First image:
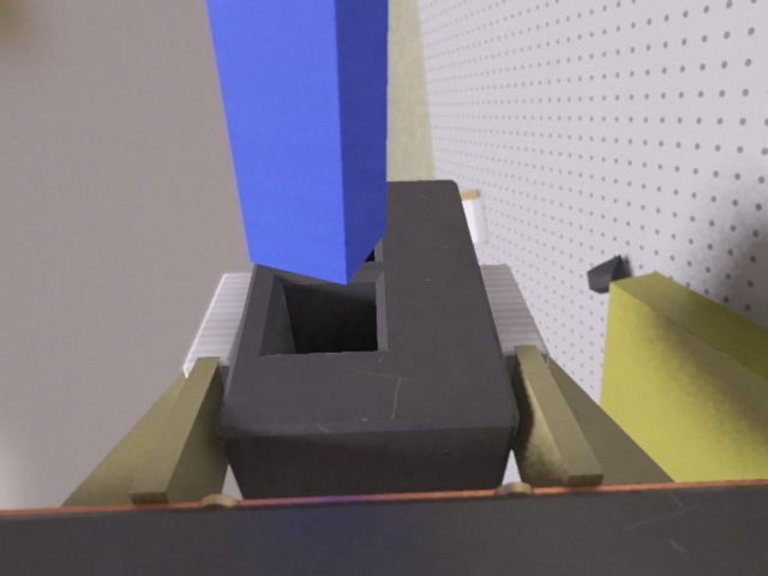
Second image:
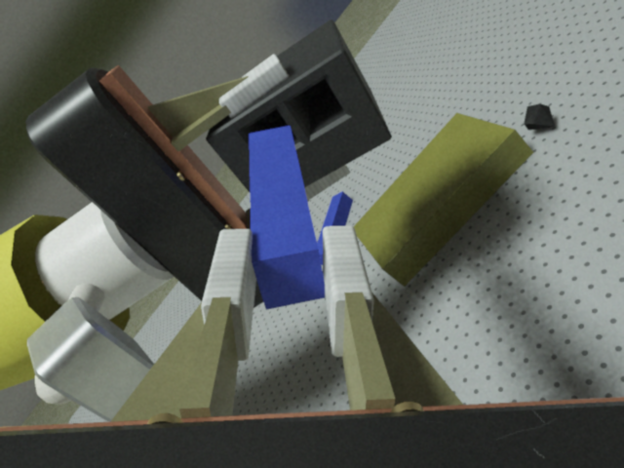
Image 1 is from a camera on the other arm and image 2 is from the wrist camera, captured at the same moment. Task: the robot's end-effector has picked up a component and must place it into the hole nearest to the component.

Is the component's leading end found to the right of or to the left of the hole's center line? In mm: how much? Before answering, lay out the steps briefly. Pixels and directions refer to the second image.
Tip at (273, 148), hole at (271, 137)
Gap along the axis ≈ 13.1 mm
Pushed straight in, it lands at (274, 135)
Its miss has a component of 3.3 px to the right
Scale that way ≈ 2.25 px/mm
Offset = 3.3 / 2.25 = 1.5 mm
So: Right, 1.5 mm
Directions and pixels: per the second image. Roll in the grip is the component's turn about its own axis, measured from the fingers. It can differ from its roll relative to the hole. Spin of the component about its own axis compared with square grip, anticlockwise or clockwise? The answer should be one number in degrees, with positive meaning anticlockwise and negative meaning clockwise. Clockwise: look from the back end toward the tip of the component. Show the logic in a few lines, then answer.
Across its tip, its midline runs from (253, 152) to (293, 144)
Square in the fingers, that would run from (253, 149) to (294, 147)
So it's rolled about 9° anticlockwise
So: +9
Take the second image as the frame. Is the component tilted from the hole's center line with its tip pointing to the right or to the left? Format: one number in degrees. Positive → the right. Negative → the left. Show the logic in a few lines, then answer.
Tip at (273, 148)
50 mm back along its center line: (281, 210)
If it were straight, that would be at (268, 214)
The difference has a component of 12.8 px to the right
At about 3.04 px/mm, that's 12.8 / 3.04 = 4.2 mm
Its back end leans asin(4.2 / 50) = 5° that way, so its tip points to the left
So: -5
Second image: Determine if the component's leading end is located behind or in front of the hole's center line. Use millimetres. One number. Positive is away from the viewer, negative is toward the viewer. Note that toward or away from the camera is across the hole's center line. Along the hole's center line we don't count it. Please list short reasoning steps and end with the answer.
The second image: tip at (273, 148), hole at (271, 137)
The first image: tip at (321, 246), hole at (326, 309)
Let g be the gap along the axis, d the offset away from the second image's camera, and s the offset to the right in the second image
s ≈ 1.5 mm
In the second image it looks 4.3 mm out along the axis: 0.41 g + 0.91 d - 0.01 s = 4.3
In the first image it looks 10.8 mm out along the axis: 0.73 g - 0.5 d + 0.47 s = 10.8
Solving: g = 13.0 mm, d = -1.1 mm
So: -1.1
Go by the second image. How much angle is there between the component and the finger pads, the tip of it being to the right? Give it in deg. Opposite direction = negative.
-4
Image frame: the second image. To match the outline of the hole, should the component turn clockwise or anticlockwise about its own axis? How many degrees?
Anticlockwise, 23 degrees
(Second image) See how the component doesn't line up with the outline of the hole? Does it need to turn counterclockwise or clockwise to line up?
counterclockwise
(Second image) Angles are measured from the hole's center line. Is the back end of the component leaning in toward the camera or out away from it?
toward
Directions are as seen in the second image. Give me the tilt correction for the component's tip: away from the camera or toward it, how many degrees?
Toward the camera, 2°
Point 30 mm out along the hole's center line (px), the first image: (308, 161)
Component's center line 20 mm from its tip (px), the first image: (312, 131)
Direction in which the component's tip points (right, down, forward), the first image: [-0.01, 0.80, 0.59]
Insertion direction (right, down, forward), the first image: [0.02, 0.75, 0.66]
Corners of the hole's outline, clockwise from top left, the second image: (242, 131), (276, 110), (299, 143), (266, 163)
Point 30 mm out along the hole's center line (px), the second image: (268, 169)
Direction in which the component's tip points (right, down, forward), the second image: [-0.12, -0.57, 0.81]
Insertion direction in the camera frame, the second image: [-0.04, -0.59, 0.81]
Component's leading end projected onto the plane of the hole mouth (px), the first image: (327, 302)
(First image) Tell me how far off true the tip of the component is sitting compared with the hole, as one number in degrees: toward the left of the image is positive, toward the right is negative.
2°
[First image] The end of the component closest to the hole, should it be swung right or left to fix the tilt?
It should be swung right.
